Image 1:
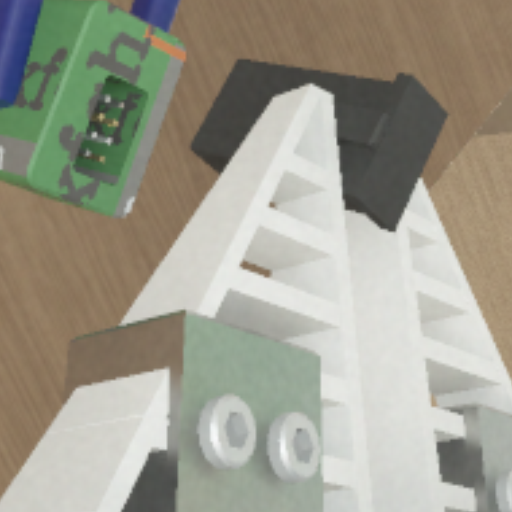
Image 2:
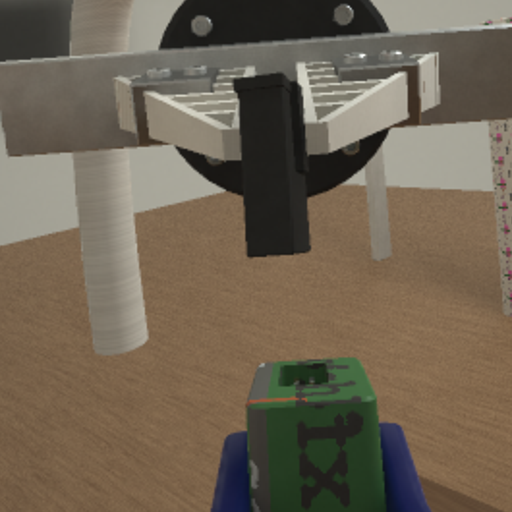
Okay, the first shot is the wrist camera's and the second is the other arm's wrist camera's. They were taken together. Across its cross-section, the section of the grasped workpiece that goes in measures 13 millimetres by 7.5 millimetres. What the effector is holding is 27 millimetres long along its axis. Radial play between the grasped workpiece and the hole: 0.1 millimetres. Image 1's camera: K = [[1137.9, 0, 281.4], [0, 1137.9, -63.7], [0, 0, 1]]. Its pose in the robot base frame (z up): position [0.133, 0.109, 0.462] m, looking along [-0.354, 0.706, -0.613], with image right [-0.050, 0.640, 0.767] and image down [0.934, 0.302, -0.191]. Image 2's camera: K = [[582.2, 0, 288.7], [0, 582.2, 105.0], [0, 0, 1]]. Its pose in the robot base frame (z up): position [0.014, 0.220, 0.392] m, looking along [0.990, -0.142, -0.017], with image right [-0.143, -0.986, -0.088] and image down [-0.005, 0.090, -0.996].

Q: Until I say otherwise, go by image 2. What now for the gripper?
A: Twist the grasped workpiece 11.8° counterclockwise, as seen from its rear end. Shift the grasped workpiece 2 mm right and 5 mm away from the camera. Then slide it straight in.
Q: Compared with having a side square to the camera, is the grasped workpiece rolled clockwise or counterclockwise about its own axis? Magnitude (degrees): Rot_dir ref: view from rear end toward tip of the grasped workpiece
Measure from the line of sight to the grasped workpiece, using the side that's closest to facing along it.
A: Clockwise, 13.8°
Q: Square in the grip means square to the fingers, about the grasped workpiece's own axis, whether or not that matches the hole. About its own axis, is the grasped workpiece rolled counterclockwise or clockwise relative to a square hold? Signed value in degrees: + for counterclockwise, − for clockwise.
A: -11.8
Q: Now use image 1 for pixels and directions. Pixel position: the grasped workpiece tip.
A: (230, 117)
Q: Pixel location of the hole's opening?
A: (111, 130)
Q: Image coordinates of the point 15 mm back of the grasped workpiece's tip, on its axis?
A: (319, 135)
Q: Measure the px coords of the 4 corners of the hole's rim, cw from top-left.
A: (107, 72), (150, 93), (115, 187), (71, 169)
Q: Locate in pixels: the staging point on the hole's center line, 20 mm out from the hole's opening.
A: (211, 150)
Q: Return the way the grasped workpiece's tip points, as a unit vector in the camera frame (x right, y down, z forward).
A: [-0.70, -0.03, 0.71]
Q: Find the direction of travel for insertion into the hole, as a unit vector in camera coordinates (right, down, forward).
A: [-0.70, 0.00, 0.71]
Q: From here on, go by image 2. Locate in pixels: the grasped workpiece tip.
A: (280, 254)
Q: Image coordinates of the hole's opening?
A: (303, 374)
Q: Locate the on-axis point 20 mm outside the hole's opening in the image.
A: (295, 244)
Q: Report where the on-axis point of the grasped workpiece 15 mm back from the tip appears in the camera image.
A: (274, 159)
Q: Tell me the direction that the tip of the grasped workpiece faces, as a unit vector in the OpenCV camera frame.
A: [0.07, 0.97, -0.23]
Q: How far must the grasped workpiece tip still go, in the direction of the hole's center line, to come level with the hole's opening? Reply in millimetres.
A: 19 mm
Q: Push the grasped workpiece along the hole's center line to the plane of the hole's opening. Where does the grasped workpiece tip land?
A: (288, 382)
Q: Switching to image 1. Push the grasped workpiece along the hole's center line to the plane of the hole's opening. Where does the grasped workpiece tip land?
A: (137, 101)
